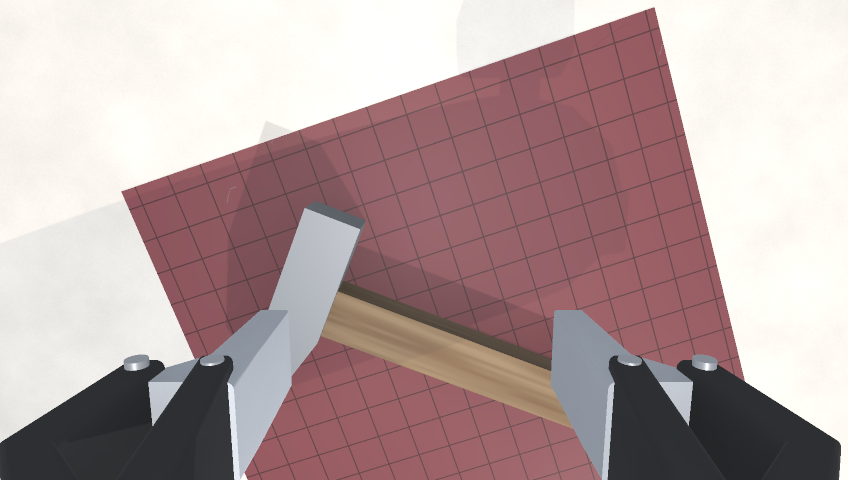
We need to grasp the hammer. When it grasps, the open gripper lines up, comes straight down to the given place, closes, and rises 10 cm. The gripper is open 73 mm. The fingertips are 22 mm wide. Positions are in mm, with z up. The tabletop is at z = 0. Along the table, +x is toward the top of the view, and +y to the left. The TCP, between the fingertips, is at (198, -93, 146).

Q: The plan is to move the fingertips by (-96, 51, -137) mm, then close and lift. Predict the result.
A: The fingers miss it, and close on air.

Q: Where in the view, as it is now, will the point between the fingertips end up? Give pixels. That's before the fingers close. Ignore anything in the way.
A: (330, 418)
